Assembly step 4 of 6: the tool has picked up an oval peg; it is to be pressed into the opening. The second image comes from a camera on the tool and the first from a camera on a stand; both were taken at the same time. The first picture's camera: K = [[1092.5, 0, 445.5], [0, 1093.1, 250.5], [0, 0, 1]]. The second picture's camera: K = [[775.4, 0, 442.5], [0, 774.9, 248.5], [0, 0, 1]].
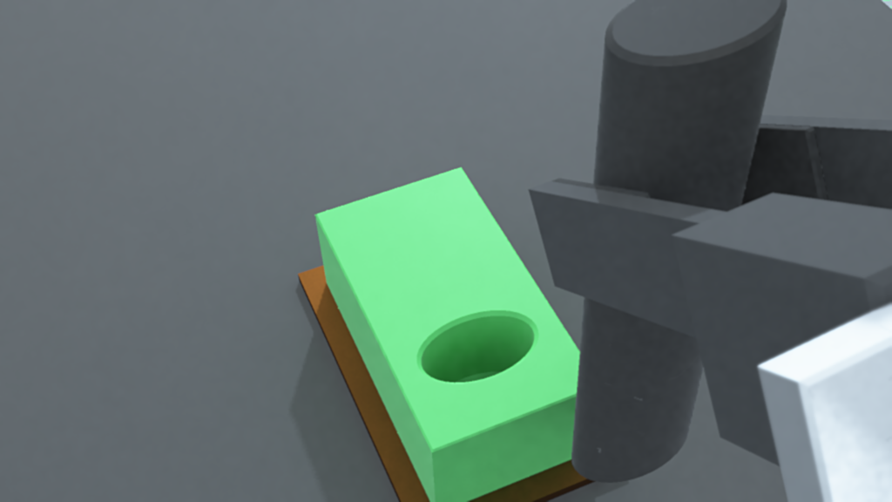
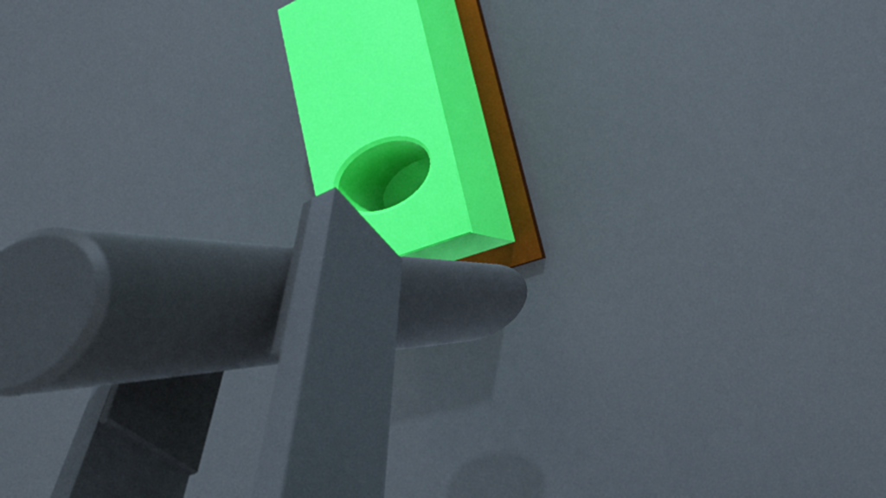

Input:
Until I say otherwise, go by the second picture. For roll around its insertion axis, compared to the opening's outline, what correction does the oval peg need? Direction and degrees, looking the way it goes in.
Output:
Clockwise 4°
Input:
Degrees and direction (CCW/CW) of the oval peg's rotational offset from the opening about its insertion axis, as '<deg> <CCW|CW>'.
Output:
4 CCW
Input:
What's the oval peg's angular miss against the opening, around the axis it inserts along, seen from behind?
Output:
4 degrees counterclockwise
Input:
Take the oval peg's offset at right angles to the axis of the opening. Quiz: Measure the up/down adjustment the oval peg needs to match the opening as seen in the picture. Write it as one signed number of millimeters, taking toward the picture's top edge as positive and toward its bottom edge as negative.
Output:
+27.8 mm
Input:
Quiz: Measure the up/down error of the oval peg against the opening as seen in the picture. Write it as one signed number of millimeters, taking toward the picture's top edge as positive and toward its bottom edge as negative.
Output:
-27.8 mm
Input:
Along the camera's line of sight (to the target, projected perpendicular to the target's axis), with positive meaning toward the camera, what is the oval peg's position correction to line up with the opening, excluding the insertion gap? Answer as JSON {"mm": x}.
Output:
{"mm": -34.1}
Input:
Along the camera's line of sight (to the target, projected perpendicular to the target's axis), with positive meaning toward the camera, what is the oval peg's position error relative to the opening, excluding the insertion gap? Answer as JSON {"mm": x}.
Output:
{"mm": 34.1}
